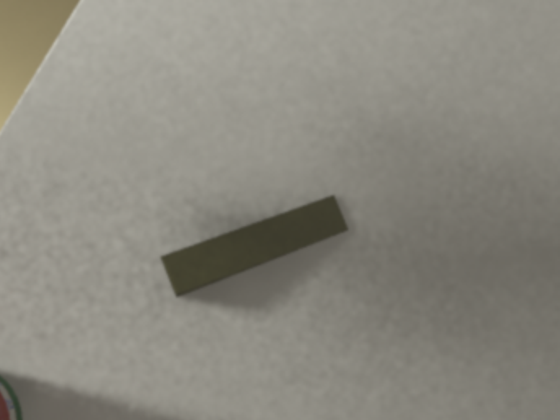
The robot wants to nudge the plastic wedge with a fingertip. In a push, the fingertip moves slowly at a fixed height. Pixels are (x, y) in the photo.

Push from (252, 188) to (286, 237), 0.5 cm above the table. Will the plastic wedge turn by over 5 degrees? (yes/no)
yes
